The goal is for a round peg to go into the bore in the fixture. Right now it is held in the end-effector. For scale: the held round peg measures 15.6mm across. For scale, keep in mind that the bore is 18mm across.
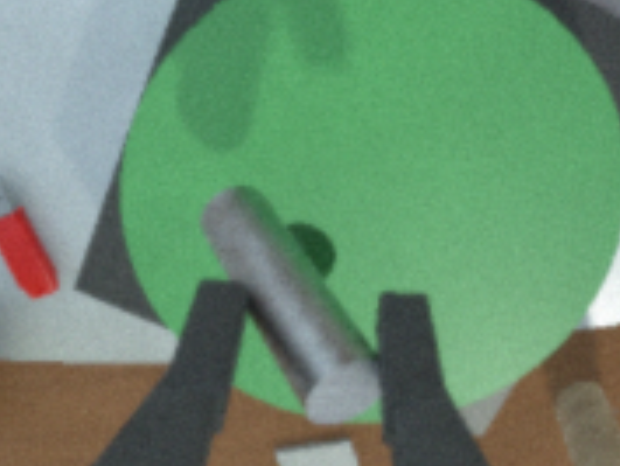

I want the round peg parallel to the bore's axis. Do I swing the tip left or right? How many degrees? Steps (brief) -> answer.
Tip at [234, 215]
50 mm back along its center line: [338, 379]
If it were straight, that would be at [195, 338]
The difference has a component of 150.6 px right
At about 6.13 px/mm, that's 150.6 / 6.13 = 24.6 mm
Its back end leans asin(24.6 / 50) = 29° that way, so its tip points left
=> 29° right

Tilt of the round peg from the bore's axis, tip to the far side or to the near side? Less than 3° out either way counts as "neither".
near side

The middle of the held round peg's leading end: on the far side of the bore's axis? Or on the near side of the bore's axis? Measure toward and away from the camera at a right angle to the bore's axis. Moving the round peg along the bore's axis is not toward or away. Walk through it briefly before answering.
Tip at [234, 215], bore at [298, 256]
Gap along the axis ≈ 18.8 mm
Pushed straight in, it lands at [244, 184]
Its miss has a component of 59.4 px to the near side
Scale that way ≈ 3.79 px/mm
Offset = 59.4 / 3.79 = 15.7 mm
=> near side

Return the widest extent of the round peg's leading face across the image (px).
72

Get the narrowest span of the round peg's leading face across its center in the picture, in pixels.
54

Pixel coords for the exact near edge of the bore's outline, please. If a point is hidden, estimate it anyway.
[306, 223]

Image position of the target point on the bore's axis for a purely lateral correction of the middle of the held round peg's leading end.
[294, 293]
